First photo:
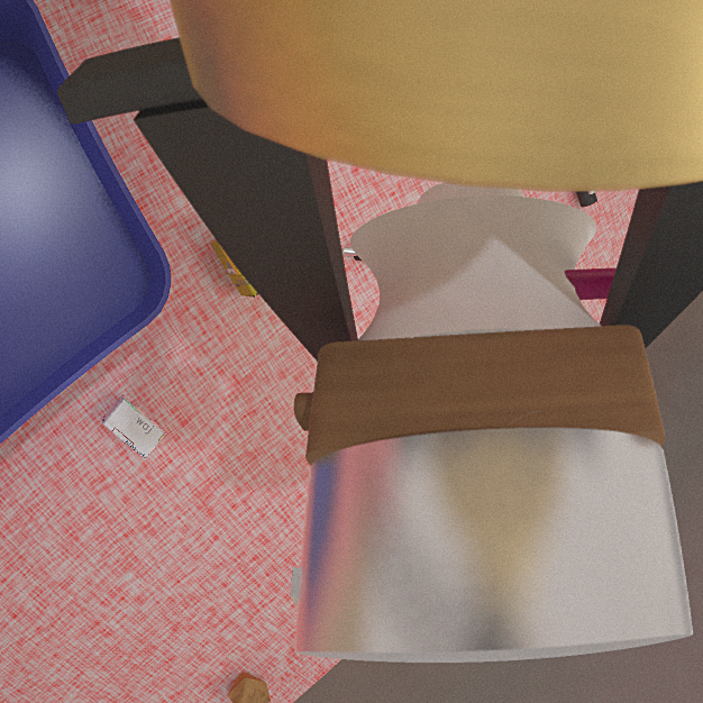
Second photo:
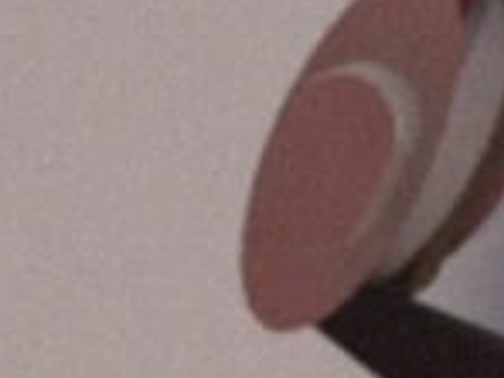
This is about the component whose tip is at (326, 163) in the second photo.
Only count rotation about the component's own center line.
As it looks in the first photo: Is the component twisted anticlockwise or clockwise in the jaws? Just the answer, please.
Anticlockwise
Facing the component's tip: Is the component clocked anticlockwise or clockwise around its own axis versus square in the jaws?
Clockwise
